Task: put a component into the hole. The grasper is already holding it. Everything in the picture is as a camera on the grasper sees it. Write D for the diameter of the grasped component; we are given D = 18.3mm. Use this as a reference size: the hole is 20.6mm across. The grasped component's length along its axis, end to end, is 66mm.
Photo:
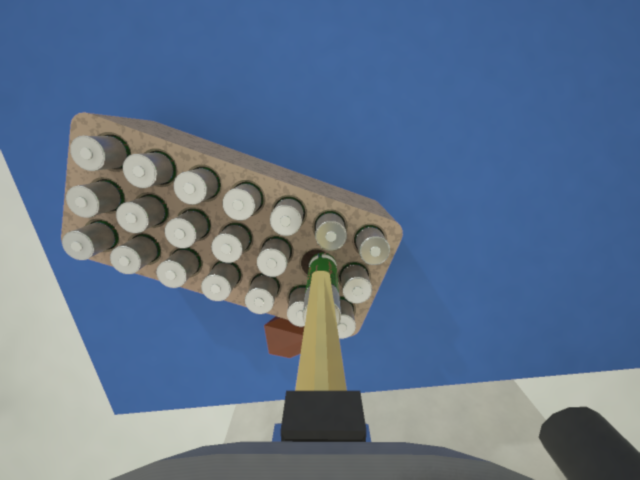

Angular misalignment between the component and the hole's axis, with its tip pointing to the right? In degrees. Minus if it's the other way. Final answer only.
+1
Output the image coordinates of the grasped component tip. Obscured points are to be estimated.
(322, 265)
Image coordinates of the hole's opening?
(315, 264)
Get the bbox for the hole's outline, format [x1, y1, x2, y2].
[300, 249, 331, 277]
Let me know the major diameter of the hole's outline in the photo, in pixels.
30 px
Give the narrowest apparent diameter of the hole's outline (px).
28 px
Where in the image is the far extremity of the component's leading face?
(322, 277)
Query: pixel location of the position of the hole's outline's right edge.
(331, 264)
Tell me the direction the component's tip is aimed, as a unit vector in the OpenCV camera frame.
[0.02, -0.30, 0.95]
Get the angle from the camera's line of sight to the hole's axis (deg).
23°
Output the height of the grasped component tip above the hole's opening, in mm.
0.8 mm
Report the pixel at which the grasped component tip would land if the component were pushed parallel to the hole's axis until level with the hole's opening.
(322, 264)
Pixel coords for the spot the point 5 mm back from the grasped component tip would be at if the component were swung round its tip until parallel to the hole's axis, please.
(323, 268)
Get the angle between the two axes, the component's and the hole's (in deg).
1°
